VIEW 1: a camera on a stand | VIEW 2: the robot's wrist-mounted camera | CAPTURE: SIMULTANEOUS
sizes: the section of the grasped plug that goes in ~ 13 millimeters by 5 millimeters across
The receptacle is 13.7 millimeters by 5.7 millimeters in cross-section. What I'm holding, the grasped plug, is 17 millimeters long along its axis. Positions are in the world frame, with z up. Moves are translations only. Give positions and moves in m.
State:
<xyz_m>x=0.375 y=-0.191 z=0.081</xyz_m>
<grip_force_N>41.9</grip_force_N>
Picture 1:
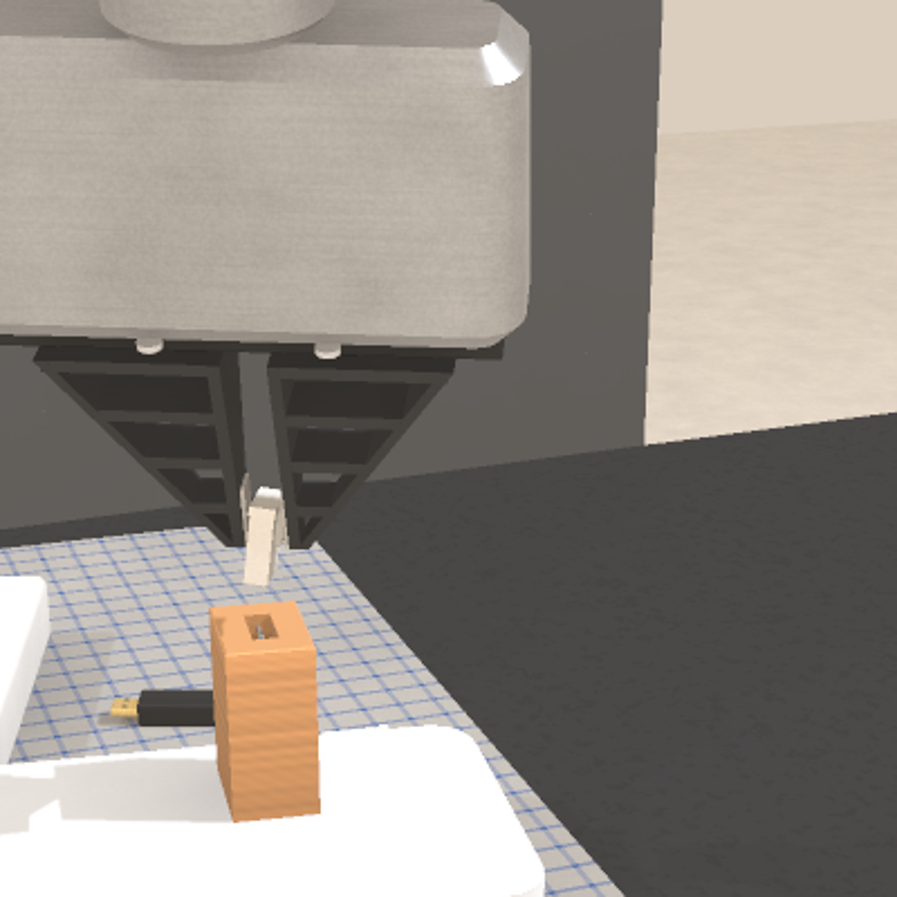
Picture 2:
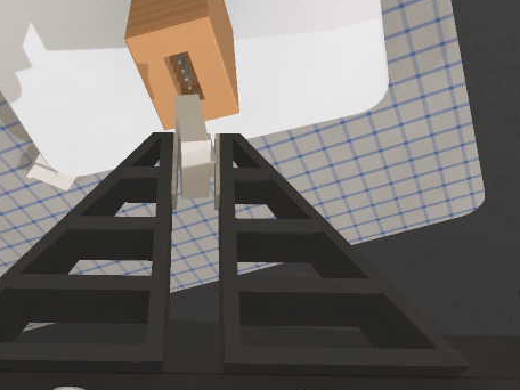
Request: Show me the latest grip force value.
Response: 41.9 N
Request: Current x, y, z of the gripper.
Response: x=0.375 y=-0.191 z=0.081
